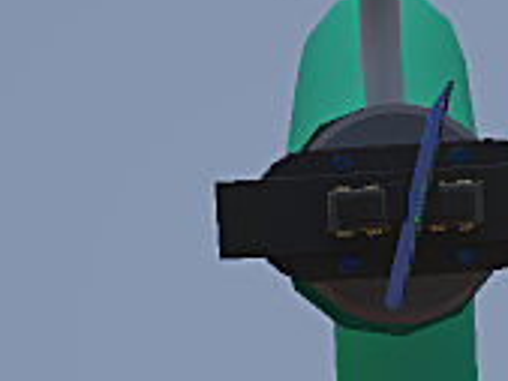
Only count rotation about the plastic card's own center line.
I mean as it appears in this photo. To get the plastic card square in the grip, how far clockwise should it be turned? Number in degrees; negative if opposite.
-16

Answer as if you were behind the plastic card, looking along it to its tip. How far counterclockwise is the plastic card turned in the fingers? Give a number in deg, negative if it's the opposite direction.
16

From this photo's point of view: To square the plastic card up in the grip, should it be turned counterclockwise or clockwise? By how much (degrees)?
Counterclockwise, 16°

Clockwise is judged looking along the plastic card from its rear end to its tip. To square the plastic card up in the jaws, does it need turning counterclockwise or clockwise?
Clockwise
